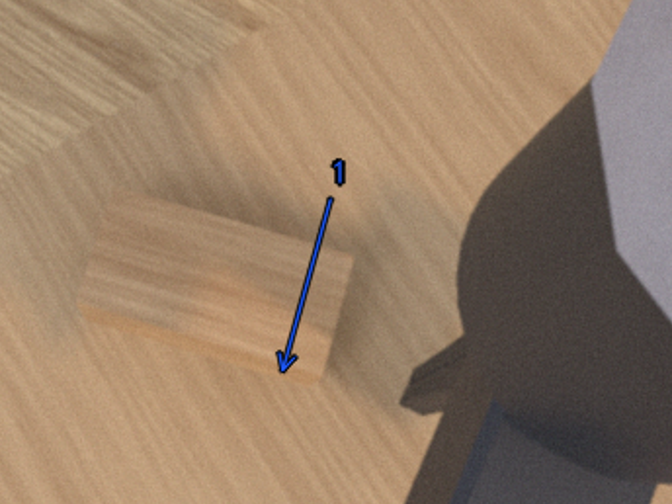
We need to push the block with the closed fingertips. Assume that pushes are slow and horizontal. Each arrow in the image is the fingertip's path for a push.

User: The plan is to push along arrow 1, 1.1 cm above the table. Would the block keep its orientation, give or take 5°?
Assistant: No.
